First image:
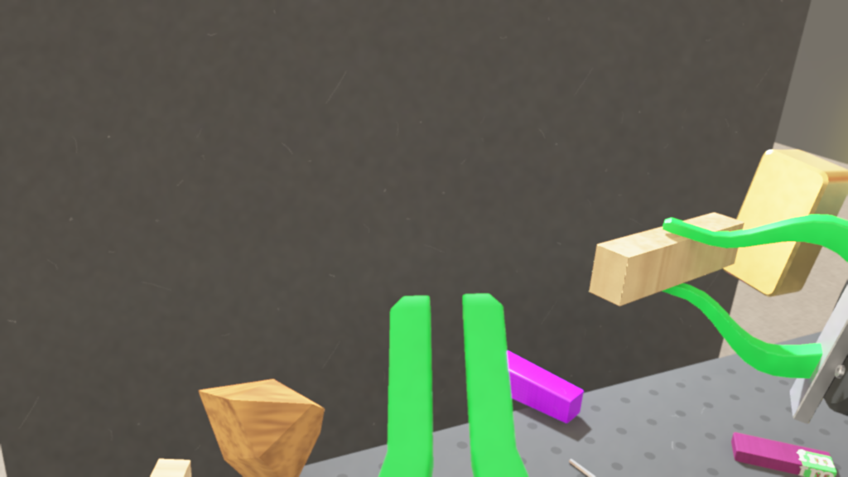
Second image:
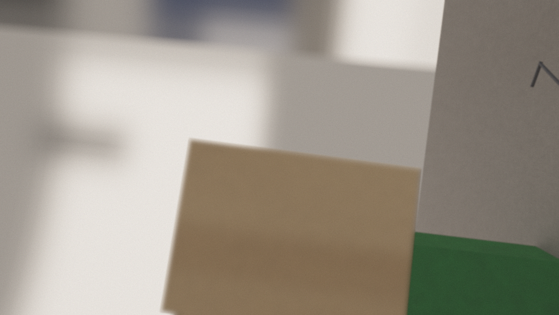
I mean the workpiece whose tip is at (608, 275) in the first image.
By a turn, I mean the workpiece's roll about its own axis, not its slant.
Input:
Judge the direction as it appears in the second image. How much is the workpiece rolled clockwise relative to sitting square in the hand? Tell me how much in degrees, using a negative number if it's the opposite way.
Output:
9.7

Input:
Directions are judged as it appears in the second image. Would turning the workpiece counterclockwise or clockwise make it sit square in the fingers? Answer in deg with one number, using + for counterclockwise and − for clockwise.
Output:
9.7
